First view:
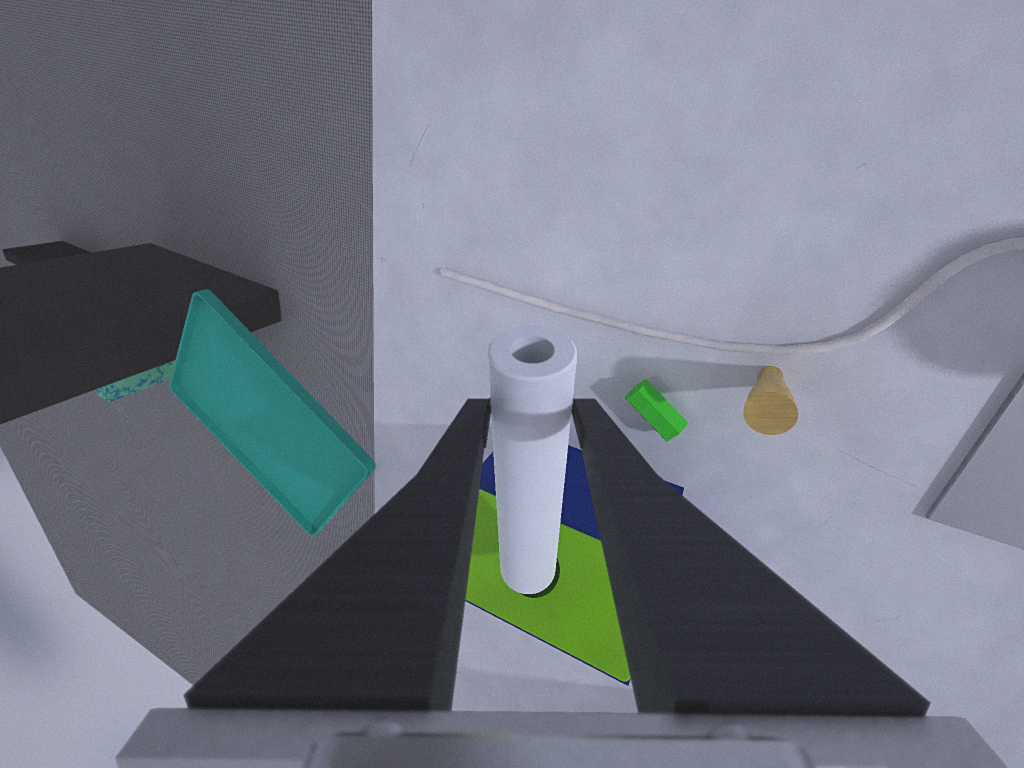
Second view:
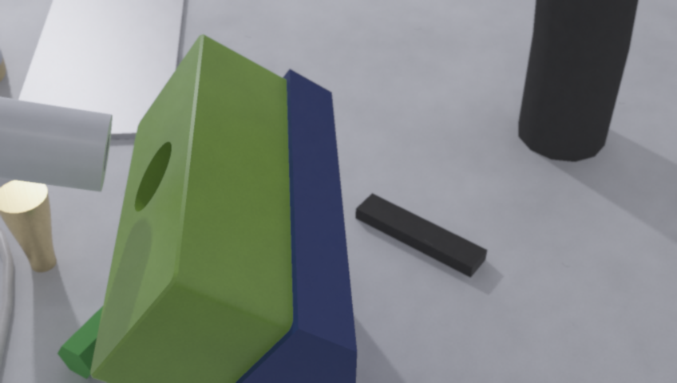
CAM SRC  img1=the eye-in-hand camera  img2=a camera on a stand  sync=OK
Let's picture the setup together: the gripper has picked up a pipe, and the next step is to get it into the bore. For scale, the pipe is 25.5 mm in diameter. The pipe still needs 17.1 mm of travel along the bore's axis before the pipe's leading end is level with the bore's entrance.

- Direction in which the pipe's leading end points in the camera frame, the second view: [0.97, 0.14, 0.22]
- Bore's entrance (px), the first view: (533, 569)
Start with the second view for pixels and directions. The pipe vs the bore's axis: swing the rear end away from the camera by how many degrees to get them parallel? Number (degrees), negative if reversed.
-14
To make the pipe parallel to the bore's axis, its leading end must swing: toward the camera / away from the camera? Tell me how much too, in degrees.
14° away
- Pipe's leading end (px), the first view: (527, 566)
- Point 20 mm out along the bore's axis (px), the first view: (528, 563)
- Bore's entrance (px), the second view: (152, 176)
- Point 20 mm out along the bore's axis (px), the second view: (96, 151)
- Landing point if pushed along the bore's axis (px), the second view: (154, 174)
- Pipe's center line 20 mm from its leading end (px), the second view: (42, 143)
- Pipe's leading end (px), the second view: (106, 153)
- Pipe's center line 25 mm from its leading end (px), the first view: (528, 538)
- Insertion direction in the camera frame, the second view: [0.81, 0.40, 0.43]
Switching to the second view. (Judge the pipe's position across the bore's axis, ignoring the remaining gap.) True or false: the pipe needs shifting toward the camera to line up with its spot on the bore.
False
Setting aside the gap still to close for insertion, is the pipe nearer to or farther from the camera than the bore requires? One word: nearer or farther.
nearer
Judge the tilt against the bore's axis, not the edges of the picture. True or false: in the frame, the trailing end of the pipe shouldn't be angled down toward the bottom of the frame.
True
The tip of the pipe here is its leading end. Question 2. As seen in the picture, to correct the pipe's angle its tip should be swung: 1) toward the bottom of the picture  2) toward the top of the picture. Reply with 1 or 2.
1
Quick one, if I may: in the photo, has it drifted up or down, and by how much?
Up, 0.7 mm
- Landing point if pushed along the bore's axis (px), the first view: (532, 571)
